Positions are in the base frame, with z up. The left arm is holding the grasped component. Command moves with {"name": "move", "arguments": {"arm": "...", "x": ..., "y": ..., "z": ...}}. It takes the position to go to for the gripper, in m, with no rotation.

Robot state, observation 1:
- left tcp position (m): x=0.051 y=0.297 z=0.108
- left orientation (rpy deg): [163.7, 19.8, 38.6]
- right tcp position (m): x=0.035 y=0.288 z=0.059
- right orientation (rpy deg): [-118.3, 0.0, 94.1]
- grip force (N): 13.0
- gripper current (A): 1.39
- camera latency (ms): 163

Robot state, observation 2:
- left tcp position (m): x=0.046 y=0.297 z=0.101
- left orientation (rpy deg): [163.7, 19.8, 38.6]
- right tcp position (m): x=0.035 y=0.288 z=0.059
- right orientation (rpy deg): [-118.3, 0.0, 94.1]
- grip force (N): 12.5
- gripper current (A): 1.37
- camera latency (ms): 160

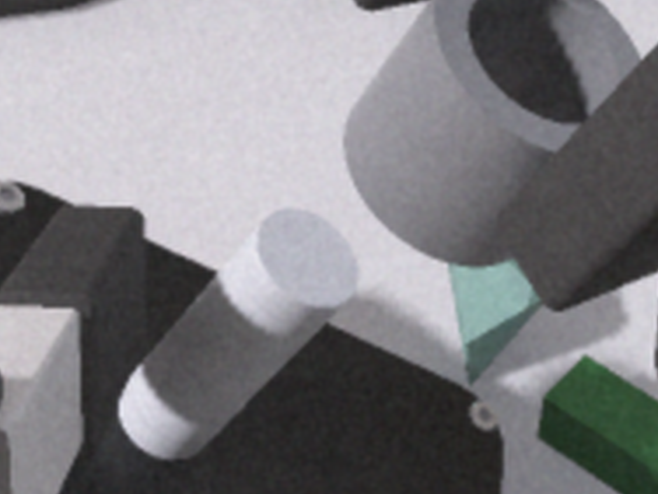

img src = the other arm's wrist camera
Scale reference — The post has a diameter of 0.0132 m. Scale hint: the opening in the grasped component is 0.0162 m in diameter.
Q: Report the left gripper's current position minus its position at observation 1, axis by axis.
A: x=-0.005 y=0.000 z=-0.007
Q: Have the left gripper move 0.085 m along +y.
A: {"name": "move", "arguments": {"arm": "left", "x": 0.046, "y": 0.382, "z": 0.101}}
